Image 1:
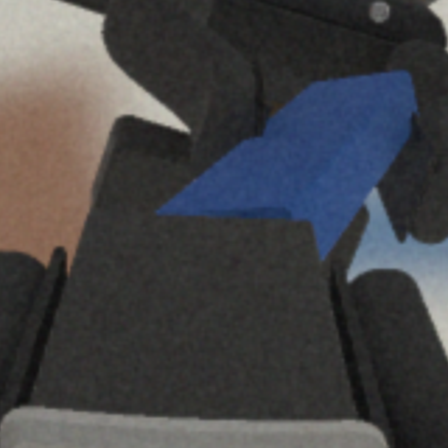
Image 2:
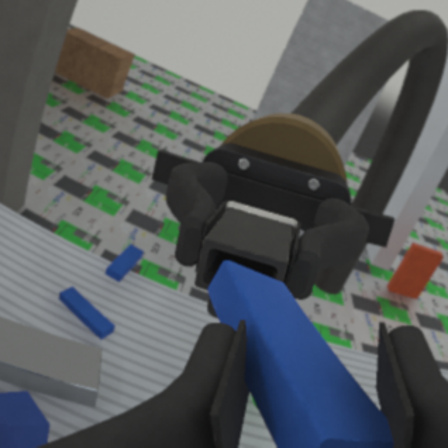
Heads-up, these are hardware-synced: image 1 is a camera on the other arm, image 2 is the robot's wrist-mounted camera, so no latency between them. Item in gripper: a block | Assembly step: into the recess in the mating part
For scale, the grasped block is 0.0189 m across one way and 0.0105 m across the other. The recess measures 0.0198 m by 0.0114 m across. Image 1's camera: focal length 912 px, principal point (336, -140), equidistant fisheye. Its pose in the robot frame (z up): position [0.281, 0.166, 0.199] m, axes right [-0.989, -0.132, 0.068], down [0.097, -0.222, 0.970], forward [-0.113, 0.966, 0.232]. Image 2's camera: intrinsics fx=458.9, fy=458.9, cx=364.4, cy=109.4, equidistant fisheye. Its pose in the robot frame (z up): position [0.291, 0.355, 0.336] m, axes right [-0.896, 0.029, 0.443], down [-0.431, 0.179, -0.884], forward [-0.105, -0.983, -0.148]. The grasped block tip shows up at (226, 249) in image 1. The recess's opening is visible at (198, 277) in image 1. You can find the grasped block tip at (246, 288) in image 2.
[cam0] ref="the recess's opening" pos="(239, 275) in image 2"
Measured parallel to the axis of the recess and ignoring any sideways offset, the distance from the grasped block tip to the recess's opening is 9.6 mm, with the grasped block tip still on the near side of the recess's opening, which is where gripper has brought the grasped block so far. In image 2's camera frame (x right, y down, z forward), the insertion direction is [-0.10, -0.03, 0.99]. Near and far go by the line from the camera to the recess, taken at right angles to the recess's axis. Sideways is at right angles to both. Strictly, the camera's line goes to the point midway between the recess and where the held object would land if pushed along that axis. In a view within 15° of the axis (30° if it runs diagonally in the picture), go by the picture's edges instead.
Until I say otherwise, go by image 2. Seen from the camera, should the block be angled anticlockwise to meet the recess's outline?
Yes

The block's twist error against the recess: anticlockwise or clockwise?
The twist error is clockwise.

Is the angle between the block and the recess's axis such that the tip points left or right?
Left

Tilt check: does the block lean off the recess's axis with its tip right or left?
Left

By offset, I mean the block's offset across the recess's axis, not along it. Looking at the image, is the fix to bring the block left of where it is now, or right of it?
The fix is to bring it left.

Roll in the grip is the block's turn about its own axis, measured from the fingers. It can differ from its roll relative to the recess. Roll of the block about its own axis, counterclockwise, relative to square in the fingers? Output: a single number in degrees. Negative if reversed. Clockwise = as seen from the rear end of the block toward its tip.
-33

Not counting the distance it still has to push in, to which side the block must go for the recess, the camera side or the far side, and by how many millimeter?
To the far side, 1.7 mm.

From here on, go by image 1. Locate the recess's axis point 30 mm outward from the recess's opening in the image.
(203, 172)

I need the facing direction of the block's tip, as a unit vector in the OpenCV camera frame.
[-0.30, 0.05, -0.95]

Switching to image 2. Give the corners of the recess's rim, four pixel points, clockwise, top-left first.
(209, 246), (278, 267), (269, 302), (201, 282)

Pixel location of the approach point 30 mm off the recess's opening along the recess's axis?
(218, 326)

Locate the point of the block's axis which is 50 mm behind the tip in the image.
(328, 424)

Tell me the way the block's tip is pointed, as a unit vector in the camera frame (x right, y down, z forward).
[-0.48, -0.16, 0.86]

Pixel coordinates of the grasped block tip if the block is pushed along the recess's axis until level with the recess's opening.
(251, 274)

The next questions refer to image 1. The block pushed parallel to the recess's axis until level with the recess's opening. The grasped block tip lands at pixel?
(227, 289)

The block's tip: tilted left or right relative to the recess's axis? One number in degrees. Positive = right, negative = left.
-24

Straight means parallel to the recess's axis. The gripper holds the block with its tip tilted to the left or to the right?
The tip is tilted to the left.
